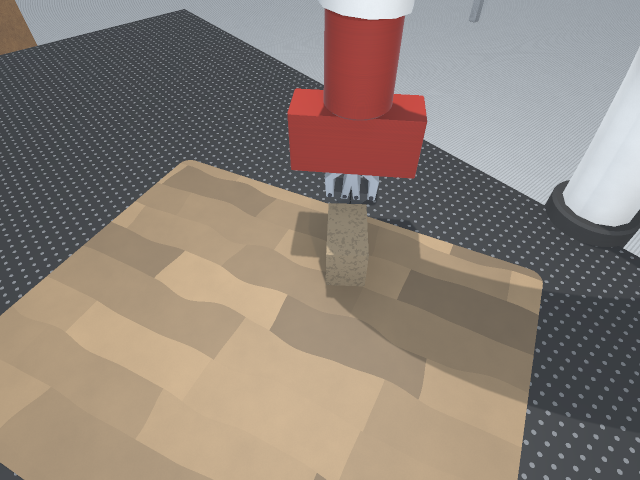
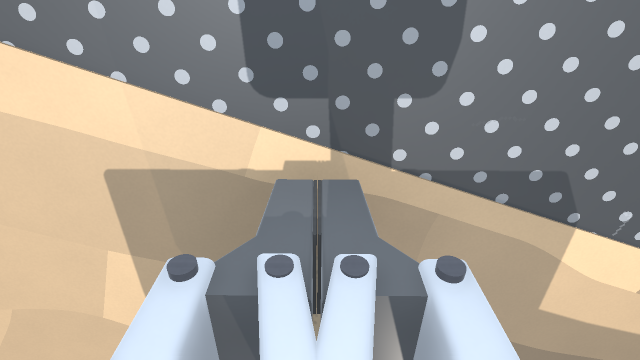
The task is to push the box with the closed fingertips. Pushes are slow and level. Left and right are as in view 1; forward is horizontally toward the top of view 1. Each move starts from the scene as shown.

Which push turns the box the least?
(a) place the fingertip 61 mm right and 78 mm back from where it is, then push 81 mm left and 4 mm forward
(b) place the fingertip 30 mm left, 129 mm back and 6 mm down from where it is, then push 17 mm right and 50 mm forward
(b)

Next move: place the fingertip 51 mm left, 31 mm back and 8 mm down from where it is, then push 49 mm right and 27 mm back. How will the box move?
It slides, and turns clockwise by about 25° (seen from above).

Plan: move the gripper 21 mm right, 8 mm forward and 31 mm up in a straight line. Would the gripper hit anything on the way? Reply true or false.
false
